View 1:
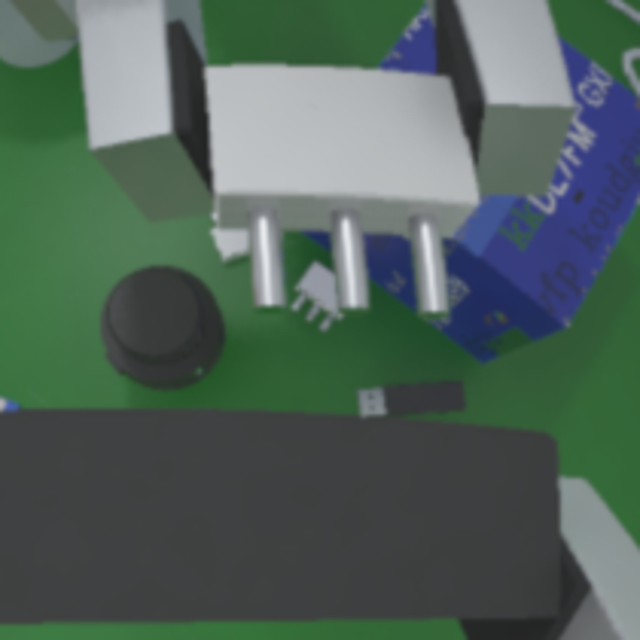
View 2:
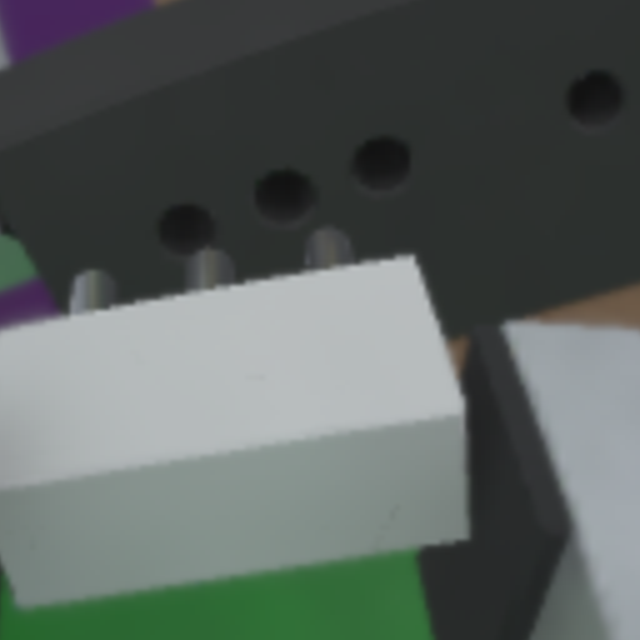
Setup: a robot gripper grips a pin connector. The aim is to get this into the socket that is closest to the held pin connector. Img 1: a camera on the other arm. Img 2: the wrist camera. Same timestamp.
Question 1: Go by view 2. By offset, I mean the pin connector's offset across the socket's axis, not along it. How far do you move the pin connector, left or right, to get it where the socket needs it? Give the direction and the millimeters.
6 mm right
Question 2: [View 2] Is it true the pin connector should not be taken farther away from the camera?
No
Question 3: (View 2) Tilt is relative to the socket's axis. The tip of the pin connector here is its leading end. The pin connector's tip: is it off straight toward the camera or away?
Away, by 2°.
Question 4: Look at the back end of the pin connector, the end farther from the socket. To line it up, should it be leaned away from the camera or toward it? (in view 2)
Away
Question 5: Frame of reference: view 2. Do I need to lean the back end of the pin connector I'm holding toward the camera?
No.
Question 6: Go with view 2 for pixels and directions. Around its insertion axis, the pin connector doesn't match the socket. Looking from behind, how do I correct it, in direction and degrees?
Counter-clockwise by 10°
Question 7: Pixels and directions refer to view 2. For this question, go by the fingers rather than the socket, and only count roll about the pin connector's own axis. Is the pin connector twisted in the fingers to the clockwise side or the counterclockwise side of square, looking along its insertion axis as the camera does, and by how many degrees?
the counterclockwise side, 14 degrees
